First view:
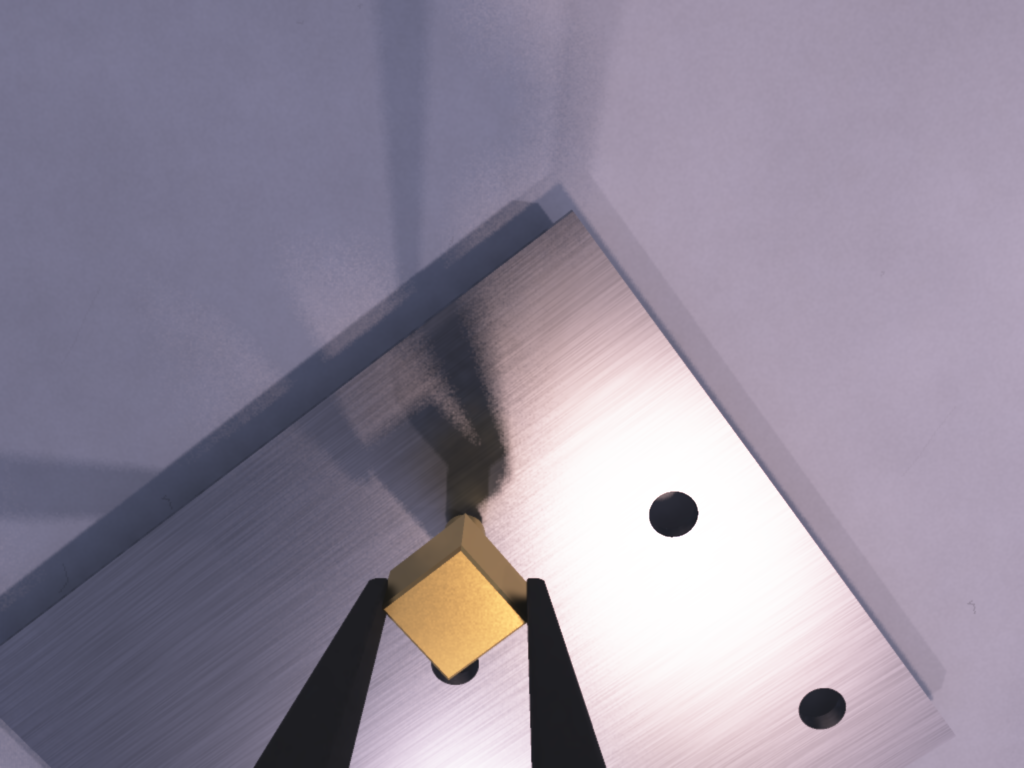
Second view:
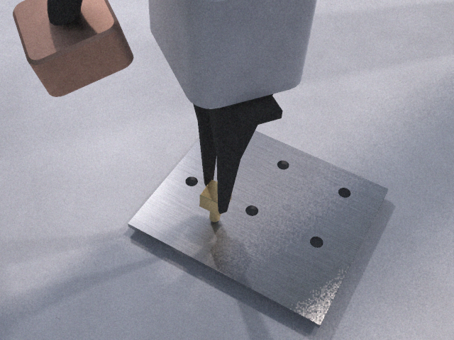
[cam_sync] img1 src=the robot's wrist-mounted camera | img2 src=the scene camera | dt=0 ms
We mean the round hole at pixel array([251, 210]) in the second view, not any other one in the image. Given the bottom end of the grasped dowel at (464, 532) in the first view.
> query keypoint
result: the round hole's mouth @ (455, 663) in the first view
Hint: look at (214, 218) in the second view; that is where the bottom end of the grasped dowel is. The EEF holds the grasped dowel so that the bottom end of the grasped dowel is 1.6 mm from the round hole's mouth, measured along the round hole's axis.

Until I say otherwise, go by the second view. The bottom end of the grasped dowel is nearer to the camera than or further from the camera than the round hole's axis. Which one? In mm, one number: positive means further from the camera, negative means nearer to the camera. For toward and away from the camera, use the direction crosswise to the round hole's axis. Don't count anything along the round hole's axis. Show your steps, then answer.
The second view: tip at (214, 218), round hole at (251, 210)
The first view: tip at (464, 532), round hole at (455, 663)
Let g be the gap along the axis, d the offset away from the second view's camera, and s the offset to the right in the second view
s ≈ -25.6 mm
In the second view it looks -9.0 mm out along the axis: 0.59 g + 0.8 d + 0.04 s = -9.0
In the first view it looks -0.9 mm across the axis (right is positive): 0.93 d - 0.37 s = -0.9
Solving: g = 1.6 mm, d = -11.2 mm
Final answer: -11.2
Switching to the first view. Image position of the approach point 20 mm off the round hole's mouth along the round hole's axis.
(448, 728)
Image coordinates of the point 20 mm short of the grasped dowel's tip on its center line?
(458, 582)
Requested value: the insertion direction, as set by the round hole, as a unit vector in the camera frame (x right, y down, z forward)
[0.00, -0.25, 0.97]
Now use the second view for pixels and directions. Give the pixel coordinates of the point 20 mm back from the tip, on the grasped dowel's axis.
(215, 201)
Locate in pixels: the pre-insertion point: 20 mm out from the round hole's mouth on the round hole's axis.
(254, 193)
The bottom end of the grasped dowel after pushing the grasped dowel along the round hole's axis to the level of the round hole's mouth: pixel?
(214, 219)
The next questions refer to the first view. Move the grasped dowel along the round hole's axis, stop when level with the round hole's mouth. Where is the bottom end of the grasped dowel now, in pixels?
(465, 528)
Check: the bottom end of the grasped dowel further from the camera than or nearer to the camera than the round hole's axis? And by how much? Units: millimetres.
27.9 mm nearer
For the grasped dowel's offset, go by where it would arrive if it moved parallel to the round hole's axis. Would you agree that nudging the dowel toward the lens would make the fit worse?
Yes
